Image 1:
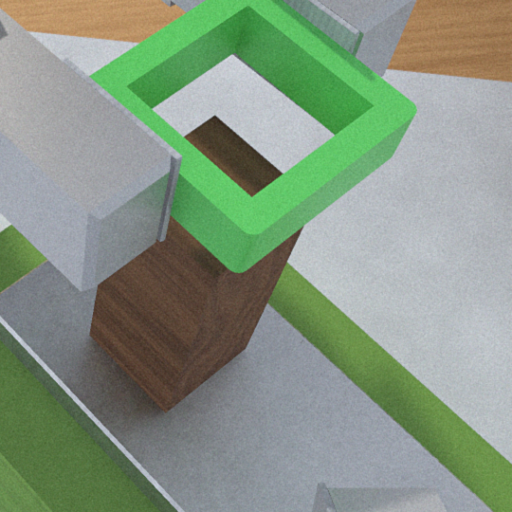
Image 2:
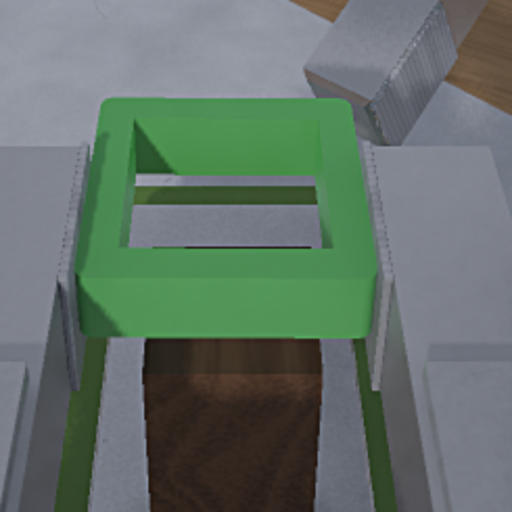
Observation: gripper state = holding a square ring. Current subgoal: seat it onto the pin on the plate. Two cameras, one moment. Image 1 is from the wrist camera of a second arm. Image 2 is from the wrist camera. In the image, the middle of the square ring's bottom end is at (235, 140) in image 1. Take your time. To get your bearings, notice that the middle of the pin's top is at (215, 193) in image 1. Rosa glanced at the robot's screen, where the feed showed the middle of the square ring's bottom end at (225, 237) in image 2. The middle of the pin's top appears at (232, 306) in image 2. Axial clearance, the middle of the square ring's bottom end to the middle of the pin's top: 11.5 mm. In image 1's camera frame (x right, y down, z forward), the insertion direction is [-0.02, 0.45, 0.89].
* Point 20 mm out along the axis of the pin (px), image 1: (244, 101)
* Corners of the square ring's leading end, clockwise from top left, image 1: (74, 127), (234, 21), (397, 153), (237, 278)
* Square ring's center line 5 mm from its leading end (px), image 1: (243, 116)
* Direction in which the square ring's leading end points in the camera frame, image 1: [-0.02, 0.45, 0.90]
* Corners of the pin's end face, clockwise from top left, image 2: (152, 246), (311, 246), (323, 374), (142, 374)
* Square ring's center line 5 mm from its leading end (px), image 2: (225, 205)
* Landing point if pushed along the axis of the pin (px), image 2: (225, 305)
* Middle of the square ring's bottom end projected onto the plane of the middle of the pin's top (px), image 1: (219, 190)
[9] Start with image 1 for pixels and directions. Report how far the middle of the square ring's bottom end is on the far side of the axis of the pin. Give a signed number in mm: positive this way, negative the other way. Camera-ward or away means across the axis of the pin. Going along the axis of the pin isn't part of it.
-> 1
